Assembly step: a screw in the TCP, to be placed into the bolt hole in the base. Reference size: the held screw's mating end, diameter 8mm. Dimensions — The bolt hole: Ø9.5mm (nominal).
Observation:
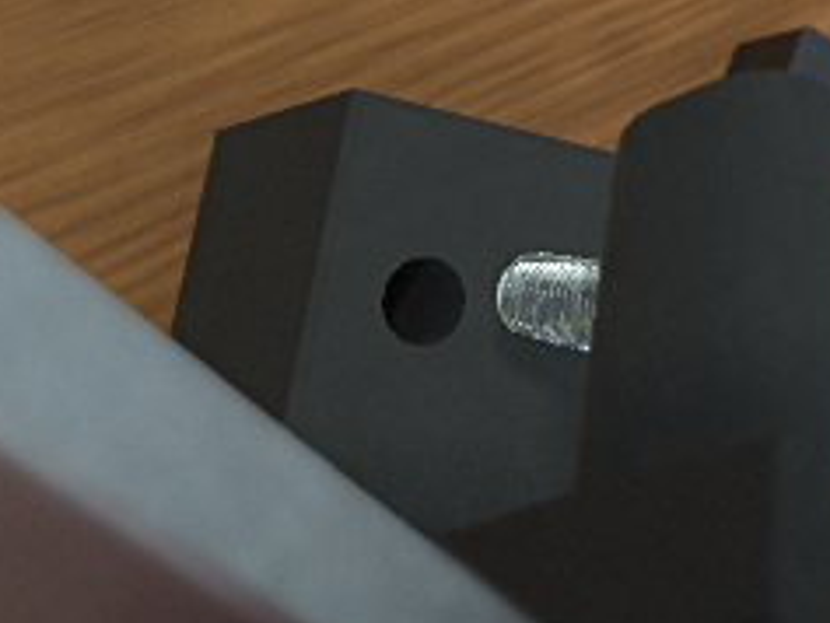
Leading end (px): [532, 294]
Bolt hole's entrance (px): [424, 301]
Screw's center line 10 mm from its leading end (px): [586, 304]
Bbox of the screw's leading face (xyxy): [495, 253, 567, 335]
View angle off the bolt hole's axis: 24°
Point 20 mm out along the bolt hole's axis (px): [511, 297]
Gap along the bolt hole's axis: 25.8 mm
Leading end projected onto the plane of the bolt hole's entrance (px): [417, 299]
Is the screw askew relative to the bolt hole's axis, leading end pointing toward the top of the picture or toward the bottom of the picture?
Up
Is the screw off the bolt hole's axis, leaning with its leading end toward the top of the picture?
Yes
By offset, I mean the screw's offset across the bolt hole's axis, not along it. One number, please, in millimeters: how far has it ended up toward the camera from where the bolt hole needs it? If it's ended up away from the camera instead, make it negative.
+0.8 mm
